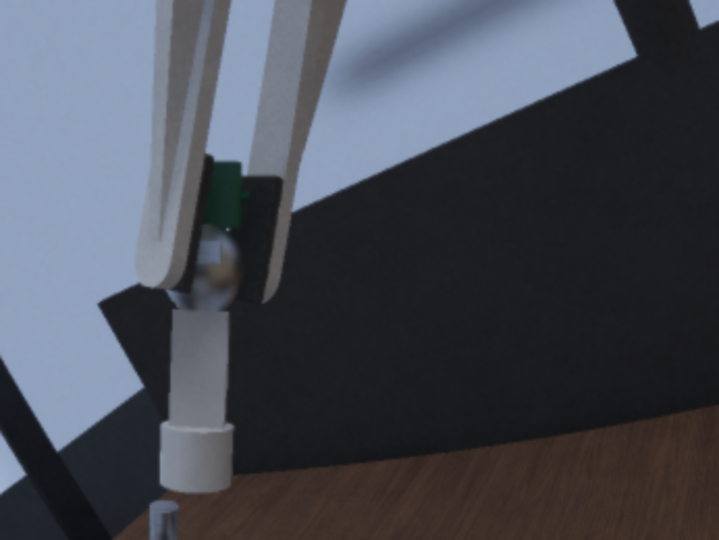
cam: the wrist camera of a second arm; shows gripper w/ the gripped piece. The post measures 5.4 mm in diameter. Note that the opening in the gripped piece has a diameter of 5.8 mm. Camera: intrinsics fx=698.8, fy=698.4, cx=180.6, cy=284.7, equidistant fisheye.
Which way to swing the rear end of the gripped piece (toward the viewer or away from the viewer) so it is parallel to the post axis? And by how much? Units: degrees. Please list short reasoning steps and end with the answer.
If it were straight, the gripped piece would be seen about 65° from end-on
It's seen about 75° from end-on
Its rear end leans 75 - 65 = 10° away from the viewer, so its leading end points toward the viewer
=> 10° toward

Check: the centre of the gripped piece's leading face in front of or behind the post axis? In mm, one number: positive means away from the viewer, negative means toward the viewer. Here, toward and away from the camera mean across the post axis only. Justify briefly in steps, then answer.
Leading end at (195, 484), post at (164, 506)
Gap along the axis ≈ 3.4 mm
Pushed straight on, it lands at (195, 500)
Its miss has a component of 6.1 px away from the viewer
Scale that way ≈ 2.38 px/mm
Offset = 6.1 / 2.38 = 2.6 mm
=> 2.6
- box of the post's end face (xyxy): [149, 500, 178, 513]
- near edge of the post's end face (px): (164, 513)
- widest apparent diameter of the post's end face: 29 px
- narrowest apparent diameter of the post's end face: 13 px
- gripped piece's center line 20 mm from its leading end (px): (199, 378)
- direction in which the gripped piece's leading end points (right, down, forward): [-0.03, 1.00, -0.01]
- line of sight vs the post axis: 63°
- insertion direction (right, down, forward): [0.00, 0.99, 0.15]
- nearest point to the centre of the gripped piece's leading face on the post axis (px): (164, 490)
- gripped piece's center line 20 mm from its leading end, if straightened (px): (195, 382)
